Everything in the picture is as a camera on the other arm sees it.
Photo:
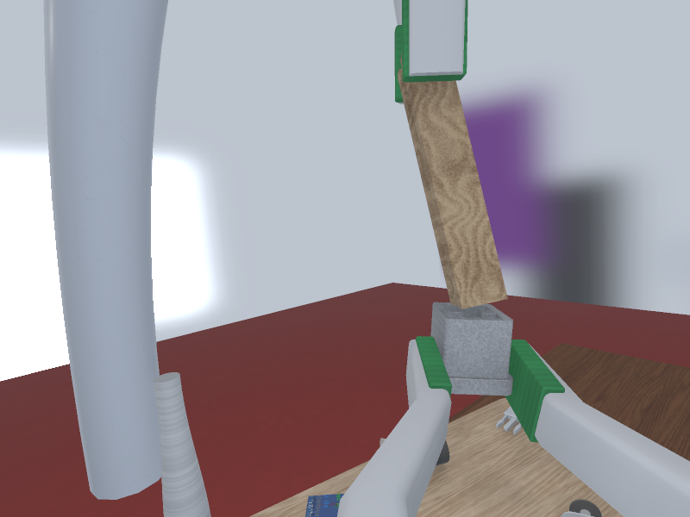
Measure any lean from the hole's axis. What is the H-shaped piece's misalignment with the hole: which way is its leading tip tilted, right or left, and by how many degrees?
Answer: Right, 17 degrees
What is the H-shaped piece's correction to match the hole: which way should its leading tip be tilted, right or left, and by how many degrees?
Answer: Left, 17 degrees
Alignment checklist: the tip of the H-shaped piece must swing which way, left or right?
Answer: left
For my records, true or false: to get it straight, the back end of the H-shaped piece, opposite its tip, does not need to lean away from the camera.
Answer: True
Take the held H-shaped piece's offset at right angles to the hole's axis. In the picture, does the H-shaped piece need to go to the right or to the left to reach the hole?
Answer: It needs to go to the left.
